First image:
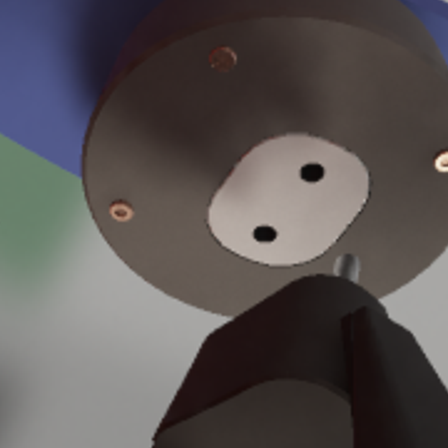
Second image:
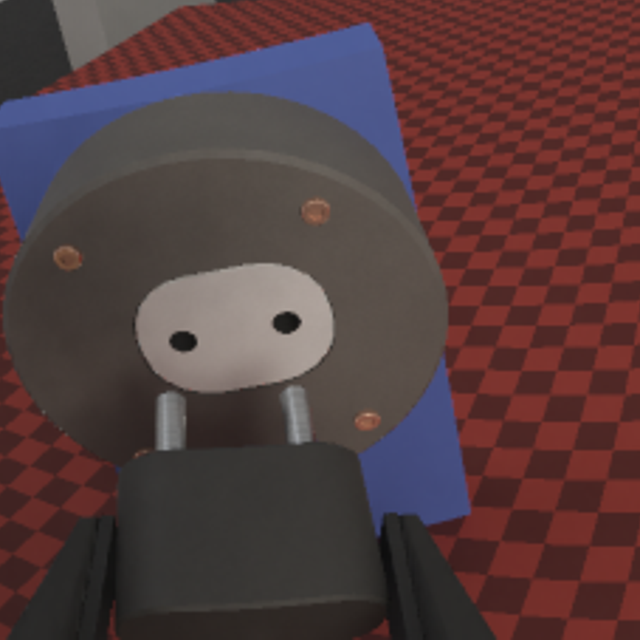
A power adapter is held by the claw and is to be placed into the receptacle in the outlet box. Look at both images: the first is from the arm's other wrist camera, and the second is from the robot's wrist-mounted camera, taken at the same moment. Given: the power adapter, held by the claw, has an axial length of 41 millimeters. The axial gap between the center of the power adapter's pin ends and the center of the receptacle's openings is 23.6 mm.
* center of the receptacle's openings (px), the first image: (288, 204)
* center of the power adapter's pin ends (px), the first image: (310, 288)
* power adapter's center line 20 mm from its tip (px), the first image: (287, 354)
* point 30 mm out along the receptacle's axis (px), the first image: (291, 300)
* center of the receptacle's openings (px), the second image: (234, 332)
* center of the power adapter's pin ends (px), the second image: (232, 395)
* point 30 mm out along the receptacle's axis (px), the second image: (234, 442)
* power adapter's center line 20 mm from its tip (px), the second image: (241, 501)
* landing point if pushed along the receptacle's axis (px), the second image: (233, 313)
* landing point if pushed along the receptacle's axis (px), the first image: (304, 214)

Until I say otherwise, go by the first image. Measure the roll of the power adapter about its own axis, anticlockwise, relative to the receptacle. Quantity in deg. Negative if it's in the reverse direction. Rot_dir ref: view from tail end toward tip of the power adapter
-14

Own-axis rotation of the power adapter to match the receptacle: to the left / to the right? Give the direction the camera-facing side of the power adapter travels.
left

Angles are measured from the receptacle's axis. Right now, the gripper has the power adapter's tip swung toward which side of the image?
Right

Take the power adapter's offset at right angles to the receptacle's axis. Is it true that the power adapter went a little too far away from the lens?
Yes

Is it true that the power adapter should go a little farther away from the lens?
No

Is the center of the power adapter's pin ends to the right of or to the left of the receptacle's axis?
right

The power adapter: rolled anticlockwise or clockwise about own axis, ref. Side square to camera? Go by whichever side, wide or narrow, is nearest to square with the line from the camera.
clockwise

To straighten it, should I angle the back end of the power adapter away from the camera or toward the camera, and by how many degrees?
Away from the camera, 7 degrees

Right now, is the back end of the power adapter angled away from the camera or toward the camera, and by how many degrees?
Toward the camera, 7 degrees
